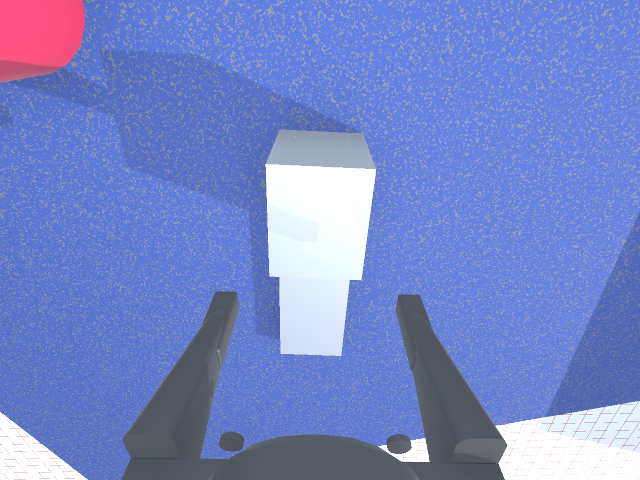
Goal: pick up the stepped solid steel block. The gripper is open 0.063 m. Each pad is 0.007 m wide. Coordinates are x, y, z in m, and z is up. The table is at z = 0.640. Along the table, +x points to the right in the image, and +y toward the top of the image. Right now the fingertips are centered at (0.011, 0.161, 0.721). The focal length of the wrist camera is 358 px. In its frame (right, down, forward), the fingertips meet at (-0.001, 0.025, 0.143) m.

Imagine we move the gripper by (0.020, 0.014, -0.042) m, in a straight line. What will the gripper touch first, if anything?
The stepped solid steel block

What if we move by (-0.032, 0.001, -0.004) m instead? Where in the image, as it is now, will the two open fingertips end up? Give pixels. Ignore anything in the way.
(161, 292) and (315, 295)

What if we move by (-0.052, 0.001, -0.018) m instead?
(129, 270) and (272, 273)

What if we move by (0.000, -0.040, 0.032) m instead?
(234, 437) and (399, 439)

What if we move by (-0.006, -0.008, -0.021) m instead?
(237, 283) and (373, 285)

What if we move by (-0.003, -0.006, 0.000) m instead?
(232, 312) and (386, 315)

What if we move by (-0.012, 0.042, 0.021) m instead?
(166, 237) and (384, 240)

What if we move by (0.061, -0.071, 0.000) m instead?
(377, 410) and (502, 412)

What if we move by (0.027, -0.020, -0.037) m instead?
(310, 283) and (432, 285)
